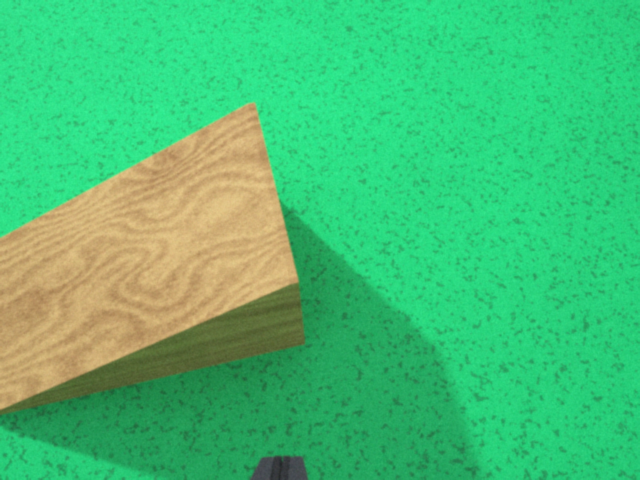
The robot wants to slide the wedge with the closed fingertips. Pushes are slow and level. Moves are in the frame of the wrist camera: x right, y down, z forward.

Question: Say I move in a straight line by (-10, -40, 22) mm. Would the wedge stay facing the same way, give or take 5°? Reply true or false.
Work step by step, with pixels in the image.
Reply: The push goes from (282, 463) to (250, 280).
In the image, it goes mostly up.
The center of mass is at (177, 261). Projected to the push's height, it's at (163, 232).
The push's line passes right of the center of mass.
Pushing up, right of the center of mass, turns it counterclockwise.
Answer: false

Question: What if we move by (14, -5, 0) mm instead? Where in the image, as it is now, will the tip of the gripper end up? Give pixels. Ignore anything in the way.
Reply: (347, 443)
